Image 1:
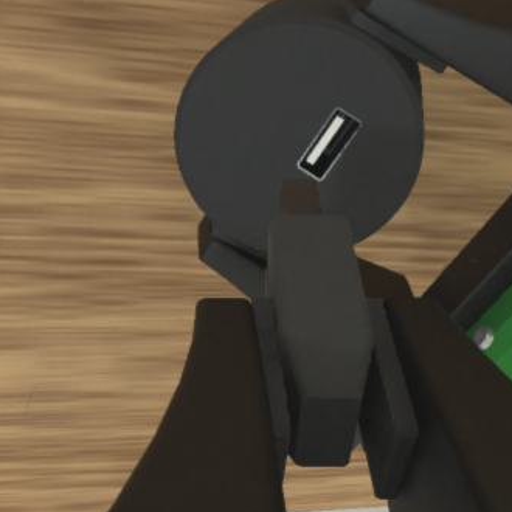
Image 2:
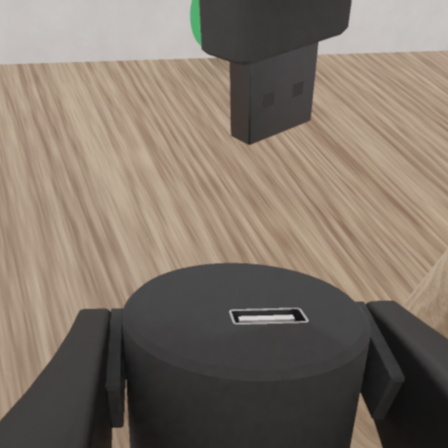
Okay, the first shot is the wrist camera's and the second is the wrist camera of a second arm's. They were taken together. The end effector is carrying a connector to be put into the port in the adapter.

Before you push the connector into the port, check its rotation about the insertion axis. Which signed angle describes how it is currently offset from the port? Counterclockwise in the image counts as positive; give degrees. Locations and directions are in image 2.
+28.2°

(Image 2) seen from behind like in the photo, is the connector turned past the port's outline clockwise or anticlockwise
anticlockwise

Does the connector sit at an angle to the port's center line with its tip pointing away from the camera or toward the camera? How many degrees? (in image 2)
away, 19.1°

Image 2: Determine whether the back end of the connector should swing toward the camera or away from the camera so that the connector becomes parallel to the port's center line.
away

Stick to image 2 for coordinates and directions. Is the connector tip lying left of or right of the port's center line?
left

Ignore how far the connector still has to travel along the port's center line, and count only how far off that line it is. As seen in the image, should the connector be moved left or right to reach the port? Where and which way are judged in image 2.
Right

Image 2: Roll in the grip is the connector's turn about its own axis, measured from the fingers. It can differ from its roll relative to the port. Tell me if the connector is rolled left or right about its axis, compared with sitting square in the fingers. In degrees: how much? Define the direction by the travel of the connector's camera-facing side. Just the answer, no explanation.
right, 1.2°

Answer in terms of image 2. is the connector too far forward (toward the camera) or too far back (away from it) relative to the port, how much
too far back, 1 mm

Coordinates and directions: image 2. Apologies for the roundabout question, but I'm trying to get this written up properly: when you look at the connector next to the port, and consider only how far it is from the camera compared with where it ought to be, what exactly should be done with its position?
Move it closer to the camera

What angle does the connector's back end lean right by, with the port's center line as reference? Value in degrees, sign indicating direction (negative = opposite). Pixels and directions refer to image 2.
-1.2

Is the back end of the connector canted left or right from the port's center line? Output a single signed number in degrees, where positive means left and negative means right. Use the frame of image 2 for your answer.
1.2

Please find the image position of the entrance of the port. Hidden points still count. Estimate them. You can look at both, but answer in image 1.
(328, 144)

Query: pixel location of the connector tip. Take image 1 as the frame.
(295, 214)

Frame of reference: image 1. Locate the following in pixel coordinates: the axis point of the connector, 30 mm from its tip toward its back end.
(318, 376)

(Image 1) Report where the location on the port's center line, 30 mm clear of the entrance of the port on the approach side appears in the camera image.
(309, 208)

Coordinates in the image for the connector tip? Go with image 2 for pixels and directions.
(271, 129)

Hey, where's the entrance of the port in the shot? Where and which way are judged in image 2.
(267, 316)

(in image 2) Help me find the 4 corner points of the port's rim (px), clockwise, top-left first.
(230, 310), (298, 308), (307, 321), (235, 323)

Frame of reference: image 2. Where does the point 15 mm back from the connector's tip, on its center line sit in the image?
(275, 17)

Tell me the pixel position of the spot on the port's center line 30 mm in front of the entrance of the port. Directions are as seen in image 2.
(282, 137)

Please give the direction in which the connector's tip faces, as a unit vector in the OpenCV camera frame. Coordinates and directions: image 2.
[0.11, 0.75, 0.65]

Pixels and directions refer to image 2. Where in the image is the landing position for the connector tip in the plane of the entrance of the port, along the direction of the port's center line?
(258, 313)

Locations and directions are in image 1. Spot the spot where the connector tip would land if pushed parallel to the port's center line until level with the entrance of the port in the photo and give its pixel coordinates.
(318, 147)
